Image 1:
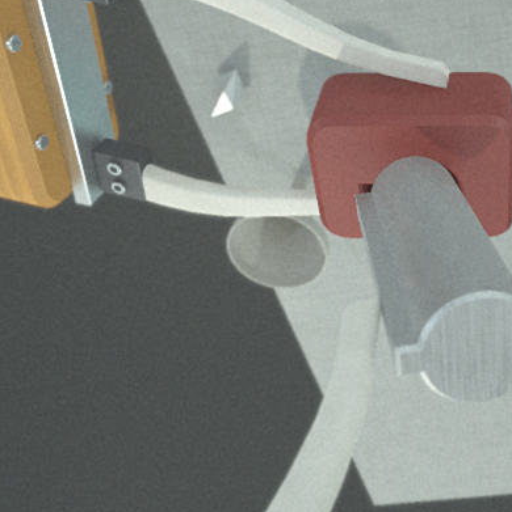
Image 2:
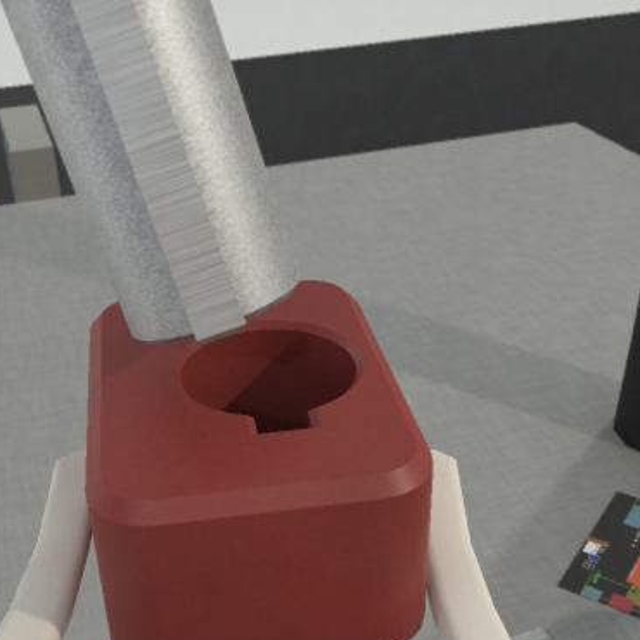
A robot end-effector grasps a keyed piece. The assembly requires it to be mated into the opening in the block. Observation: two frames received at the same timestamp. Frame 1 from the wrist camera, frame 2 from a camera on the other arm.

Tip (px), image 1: (413, 196)
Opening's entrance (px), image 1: (418, 195)
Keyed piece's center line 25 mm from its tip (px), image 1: (428, 231)
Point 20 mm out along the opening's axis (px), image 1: (414, 238)
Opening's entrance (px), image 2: (268, 364)
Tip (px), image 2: (217, 309)
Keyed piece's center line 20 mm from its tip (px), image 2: (166, 167)
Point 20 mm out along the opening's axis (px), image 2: (261, 232)
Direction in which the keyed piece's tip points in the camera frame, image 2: [0.32, 0.89, 0.33]
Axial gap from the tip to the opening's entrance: 9.7 mm
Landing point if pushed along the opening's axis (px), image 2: (222, 371)
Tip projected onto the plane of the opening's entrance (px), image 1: (415, 177)
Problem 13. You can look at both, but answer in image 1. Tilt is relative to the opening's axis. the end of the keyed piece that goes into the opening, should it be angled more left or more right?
right
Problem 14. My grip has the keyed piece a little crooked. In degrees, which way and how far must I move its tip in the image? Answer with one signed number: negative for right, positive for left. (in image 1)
-11°
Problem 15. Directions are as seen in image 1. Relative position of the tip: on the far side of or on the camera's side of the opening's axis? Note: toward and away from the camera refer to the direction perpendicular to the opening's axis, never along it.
Camera's side
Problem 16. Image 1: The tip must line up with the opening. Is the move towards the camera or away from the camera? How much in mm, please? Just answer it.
6.4 mm away
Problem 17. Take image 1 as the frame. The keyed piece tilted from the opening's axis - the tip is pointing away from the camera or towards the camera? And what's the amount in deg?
16° away
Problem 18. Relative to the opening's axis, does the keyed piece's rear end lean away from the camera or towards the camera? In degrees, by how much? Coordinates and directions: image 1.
16° towards
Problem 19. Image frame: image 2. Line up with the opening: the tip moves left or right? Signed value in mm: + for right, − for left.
6.5
